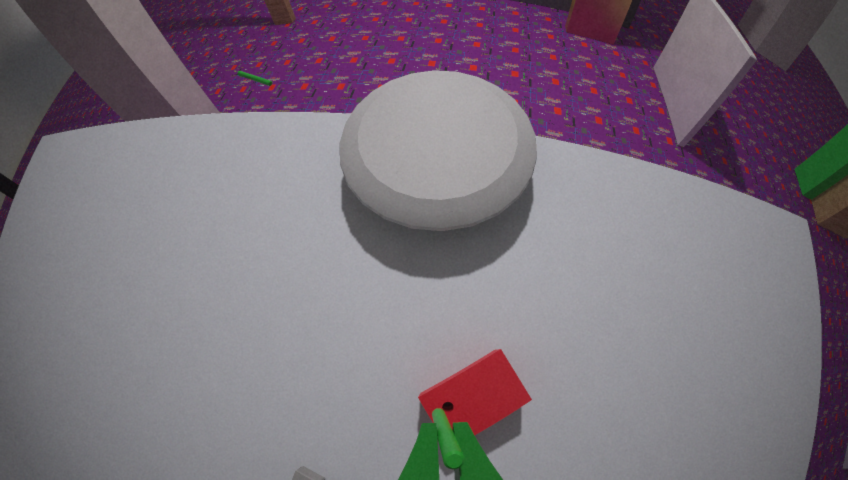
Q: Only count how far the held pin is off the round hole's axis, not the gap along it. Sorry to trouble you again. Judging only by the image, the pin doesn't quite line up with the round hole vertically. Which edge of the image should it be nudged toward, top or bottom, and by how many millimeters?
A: Bottom, 2 mm
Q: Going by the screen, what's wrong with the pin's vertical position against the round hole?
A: It's high
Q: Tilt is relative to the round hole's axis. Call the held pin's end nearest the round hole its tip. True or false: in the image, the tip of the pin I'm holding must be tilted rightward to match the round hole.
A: True
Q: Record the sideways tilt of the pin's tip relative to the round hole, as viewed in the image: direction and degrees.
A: Left, 5°
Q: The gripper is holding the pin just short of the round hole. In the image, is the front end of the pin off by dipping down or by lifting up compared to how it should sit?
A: up
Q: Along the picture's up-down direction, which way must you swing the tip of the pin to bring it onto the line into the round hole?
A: Downward
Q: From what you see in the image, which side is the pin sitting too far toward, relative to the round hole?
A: The left
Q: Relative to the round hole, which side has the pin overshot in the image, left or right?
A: Left
